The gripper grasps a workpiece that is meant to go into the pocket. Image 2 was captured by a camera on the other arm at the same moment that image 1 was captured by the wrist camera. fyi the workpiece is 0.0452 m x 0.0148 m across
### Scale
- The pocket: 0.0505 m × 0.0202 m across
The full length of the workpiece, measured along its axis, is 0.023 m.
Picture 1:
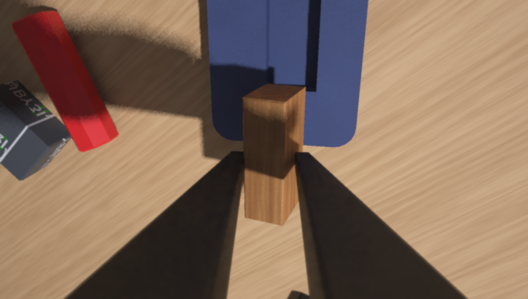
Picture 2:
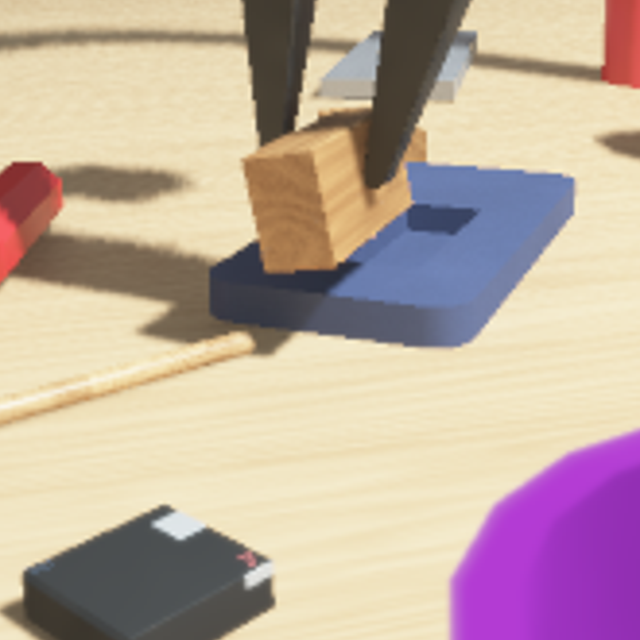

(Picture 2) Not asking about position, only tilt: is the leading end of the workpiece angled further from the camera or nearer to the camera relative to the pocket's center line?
Nearer

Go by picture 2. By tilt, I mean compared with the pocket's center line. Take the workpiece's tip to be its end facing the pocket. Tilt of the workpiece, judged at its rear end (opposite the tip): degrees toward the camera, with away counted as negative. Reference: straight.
-3°
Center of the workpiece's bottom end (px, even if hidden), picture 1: (285, 142)
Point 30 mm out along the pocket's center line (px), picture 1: (281, 31)

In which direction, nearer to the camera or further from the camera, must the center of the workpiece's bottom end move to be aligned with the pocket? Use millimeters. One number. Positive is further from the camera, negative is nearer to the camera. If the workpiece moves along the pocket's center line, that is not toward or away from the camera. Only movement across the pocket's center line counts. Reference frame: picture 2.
40.3

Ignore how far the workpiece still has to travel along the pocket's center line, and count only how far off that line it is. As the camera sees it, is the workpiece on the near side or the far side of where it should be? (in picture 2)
the near side
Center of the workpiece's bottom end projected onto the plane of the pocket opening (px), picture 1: (288, 133)
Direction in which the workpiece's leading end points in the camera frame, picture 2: [0.19, 0.96, 0.20]
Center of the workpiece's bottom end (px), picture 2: (344, 237)
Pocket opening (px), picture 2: (412, 232)
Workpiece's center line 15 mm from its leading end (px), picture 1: (271, 156)
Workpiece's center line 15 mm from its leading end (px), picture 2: (330, 167)
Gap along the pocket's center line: 11.1 mm
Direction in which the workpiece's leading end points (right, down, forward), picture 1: [0.37, -0.35, 0.86]
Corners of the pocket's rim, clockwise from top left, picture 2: (333, 258), (406, 203), (482, 209), (419, 268)
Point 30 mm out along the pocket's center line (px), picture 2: (413, 109)

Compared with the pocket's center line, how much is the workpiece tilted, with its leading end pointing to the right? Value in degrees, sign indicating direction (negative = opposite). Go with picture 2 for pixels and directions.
11

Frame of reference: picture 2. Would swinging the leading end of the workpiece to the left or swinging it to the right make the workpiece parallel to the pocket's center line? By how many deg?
11° left
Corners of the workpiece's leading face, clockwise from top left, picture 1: (268, 84), (304, 88), (299, 195), (268, 189)
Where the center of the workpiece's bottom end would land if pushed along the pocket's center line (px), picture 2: (345, 288)

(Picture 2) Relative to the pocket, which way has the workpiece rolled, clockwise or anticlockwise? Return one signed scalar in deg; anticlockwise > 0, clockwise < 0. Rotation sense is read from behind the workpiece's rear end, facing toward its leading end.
0
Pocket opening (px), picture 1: (292, 24)

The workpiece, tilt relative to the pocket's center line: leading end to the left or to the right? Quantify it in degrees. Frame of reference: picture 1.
11° right
